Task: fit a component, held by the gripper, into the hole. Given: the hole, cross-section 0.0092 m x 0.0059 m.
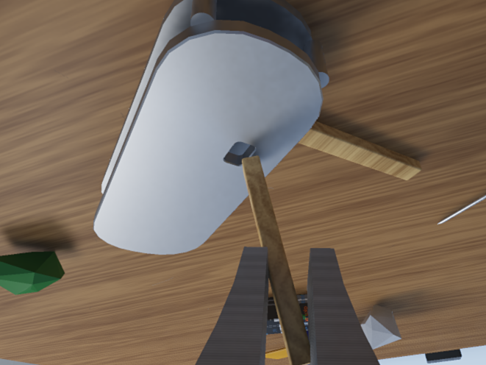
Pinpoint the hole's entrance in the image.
[239, 154]

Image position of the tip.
[251, 165]

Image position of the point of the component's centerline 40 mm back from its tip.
[288, 309]

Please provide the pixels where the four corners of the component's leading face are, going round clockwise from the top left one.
[241, 158], [259, 155], [259, 170], [243, 174]

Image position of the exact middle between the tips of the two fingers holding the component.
[288, 265]

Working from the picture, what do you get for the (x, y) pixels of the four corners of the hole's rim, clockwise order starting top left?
[237, 141], [256, 147], [241, 166], [222, 160]

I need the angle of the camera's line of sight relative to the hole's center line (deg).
50 degrees

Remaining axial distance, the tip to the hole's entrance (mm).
2.8 mm

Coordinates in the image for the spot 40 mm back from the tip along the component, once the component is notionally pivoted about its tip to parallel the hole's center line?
[256, 310]

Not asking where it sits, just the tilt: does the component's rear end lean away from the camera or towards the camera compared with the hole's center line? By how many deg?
away, 6 degrees

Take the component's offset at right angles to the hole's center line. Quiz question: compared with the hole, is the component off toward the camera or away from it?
Away from it

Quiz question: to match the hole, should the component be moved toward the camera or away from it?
Toward it

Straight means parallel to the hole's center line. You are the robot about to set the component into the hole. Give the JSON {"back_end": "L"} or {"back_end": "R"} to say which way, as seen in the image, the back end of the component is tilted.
{"back_end": "R"}

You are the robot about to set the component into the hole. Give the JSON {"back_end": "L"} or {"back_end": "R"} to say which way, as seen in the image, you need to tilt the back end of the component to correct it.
{"back_end": "L"}

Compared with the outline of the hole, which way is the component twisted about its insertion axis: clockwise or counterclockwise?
It's twisted counterclockwise.

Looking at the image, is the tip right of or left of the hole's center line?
right

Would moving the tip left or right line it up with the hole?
left
